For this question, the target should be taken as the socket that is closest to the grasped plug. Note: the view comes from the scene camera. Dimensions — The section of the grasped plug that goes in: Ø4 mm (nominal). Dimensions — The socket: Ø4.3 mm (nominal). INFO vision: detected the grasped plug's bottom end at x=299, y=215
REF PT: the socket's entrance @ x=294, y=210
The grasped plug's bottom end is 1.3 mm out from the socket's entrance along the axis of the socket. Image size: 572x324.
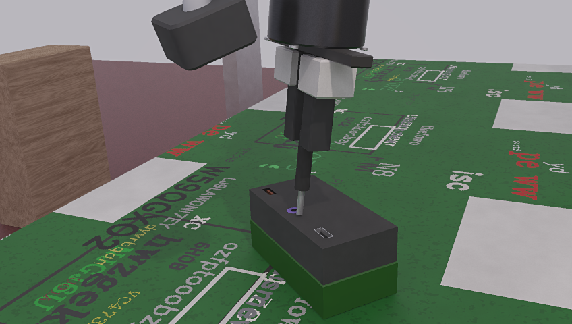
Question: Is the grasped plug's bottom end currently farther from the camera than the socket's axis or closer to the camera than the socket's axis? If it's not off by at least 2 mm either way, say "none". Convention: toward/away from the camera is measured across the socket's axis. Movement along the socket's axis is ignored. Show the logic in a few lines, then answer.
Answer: Bottom at x=299, y=215, socket at x=294, y=210
Gap along the axis ≈ 1.3 mm
Pushed straight in, it lands at x=299, y=216
Its miss has a component of 6.7 px closer to the camera
Scale that way ≈ 0.67 px/mm
Offset = 6.7 / 0.67 = 10.0 mm
Final answer: Closer
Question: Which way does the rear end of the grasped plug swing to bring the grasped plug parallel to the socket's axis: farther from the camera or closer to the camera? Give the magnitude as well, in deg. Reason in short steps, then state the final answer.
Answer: If it were straight, the grasped plug would be seen about 64° from end-on
It's seen about 67° from end-on
Its rear end leans 67 - 64 = 3° farther from the camera, so its bottom points closer to the camera
Final answer: 3° closer
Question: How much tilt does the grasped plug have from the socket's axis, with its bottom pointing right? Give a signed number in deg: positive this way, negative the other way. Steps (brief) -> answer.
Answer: Bottom at x=299, y=215
30 mm back along its center line: x=303, y=170
If it were straight, that would be at x=297, y=171
The difference has a component of 5.8 px right
At about 1.62 px/mm, that's 5.8 / 1.62 = 3.6 mm
Its rear end leans asin(3.6 / 30) = 7° that way, so its bottom points left
Final answer: -7
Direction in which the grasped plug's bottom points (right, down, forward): [-0.08, 0.95, 0.31]
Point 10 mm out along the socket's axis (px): x=293, y=196
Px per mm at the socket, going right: 1.5
